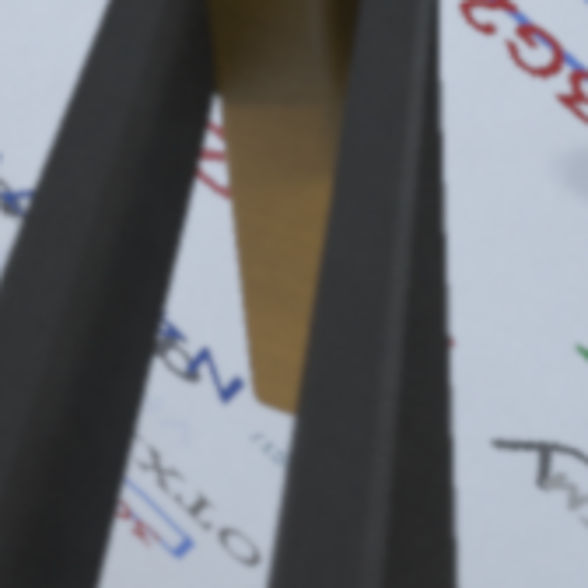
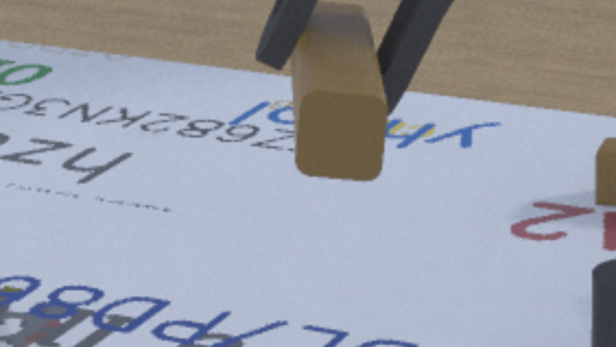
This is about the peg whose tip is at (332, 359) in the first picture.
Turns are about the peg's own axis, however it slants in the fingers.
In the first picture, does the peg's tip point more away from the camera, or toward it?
Away

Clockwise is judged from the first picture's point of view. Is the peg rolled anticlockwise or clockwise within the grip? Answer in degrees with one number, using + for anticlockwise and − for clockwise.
-20

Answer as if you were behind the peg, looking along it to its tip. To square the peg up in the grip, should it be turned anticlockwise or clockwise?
Anticlockwise

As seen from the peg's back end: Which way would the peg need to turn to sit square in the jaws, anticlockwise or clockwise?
Anticlockwise
